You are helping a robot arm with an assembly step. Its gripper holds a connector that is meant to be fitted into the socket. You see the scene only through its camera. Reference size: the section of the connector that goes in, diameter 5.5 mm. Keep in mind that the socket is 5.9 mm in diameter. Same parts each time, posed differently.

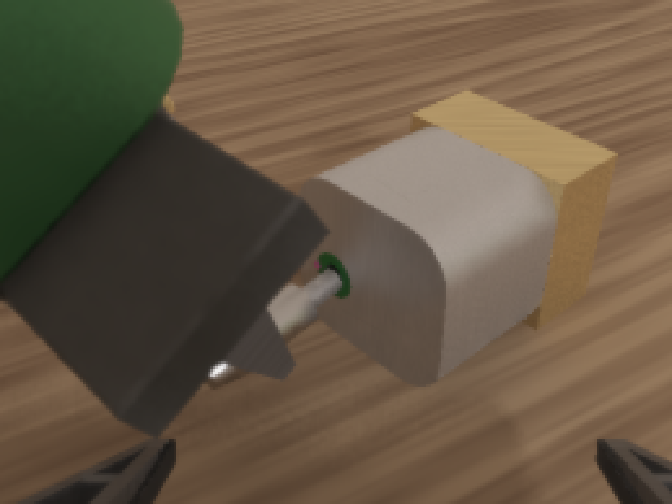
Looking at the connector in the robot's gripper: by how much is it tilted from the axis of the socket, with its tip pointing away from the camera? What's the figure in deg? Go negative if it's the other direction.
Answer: -3
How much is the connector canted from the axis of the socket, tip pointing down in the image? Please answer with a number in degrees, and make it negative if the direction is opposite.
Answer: -7
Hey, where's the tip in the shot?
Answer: (335, 277)

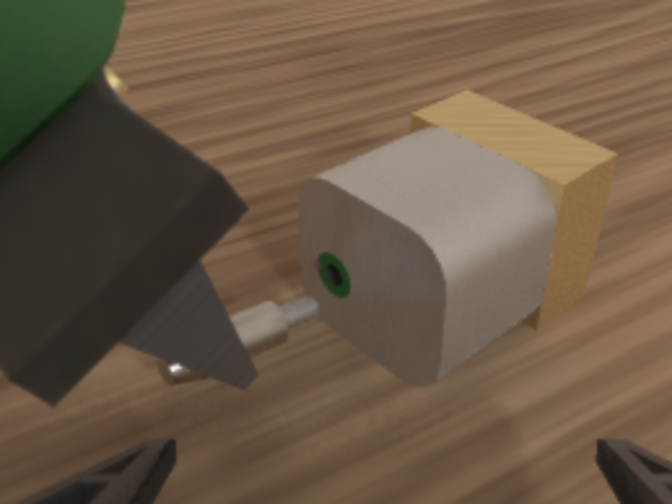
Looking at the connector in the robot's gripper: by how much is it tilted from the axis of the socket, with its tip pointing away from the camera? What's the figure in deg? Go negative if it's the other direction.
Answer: 2
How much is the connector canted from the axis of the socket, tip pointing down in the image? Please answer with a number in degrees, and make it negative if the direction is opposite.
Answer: 5
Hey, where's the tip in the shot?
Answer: (313, 305)

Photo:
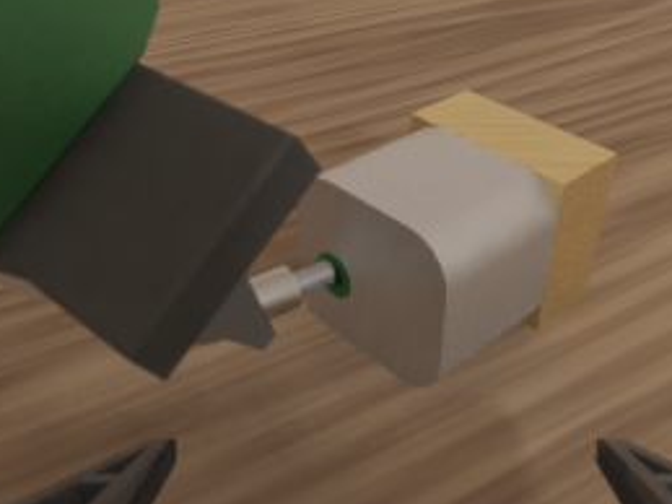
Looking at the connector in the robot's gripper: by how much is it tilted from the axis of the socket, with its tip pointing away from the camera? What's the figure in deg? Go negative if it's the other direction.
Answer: -5
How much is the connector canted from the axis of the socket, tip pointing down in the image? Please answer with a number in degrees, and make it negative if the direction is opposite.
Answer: 5
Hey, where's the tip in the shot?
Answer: (330, 270)

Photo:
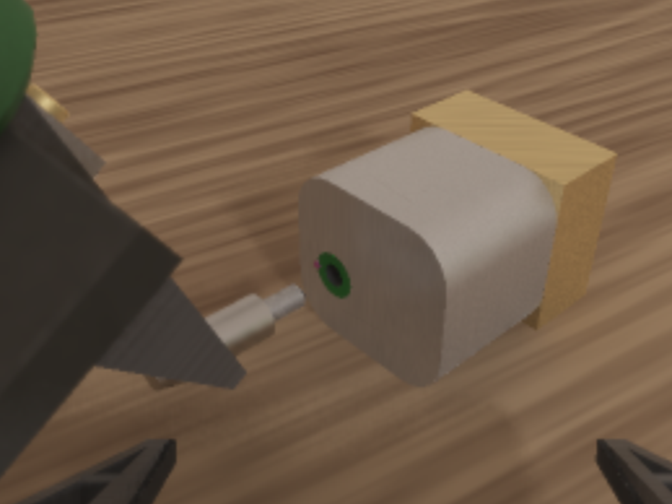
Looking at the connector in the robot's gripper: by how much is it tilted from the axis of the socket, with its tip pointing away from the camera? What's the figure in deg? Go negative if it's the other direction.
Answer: 0
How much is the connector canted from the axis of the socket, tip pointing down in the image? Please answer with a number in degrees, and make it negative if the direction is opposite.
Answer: 0
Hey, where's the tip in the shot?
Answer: (299, 294)

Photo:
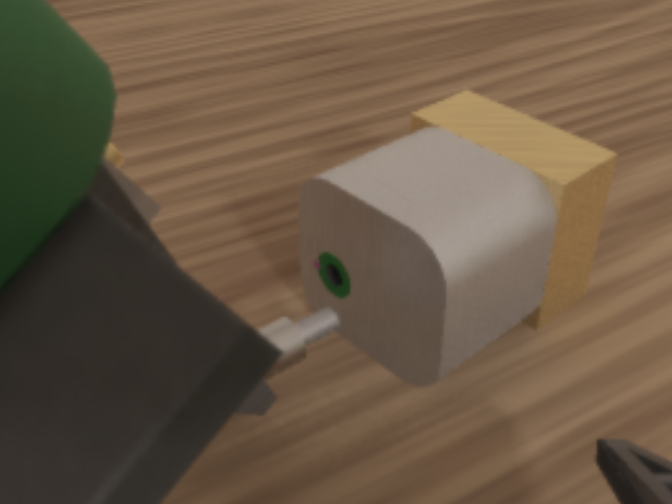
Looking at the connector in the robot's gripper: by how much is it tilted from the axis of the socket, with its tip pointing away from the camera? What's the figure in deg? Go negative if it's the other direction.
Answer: -4
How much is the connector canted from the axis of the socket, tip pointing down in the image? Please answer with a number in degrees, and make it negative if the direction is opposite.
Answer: 2
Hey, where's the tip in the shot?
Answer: (334, 317)

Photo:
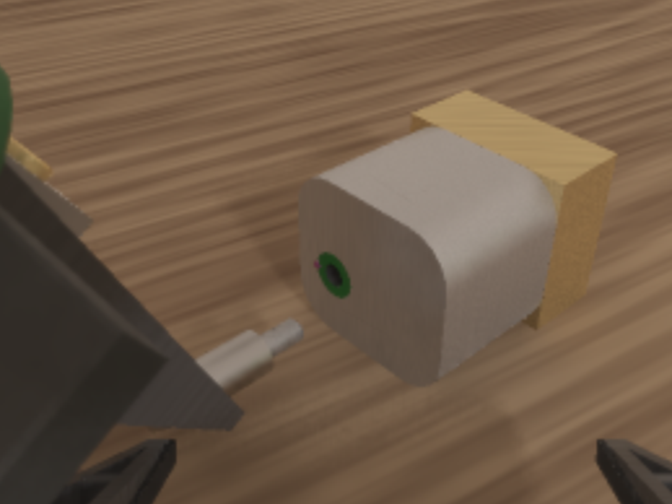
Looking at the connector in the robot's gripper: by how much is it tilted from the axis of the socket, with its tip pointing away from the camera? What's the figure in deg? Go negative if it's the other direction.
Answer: 2
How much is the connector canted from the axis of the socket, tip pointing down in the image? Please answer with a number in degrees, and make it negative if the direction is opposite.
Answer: -1
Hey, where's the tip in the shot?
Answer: (297, 328)
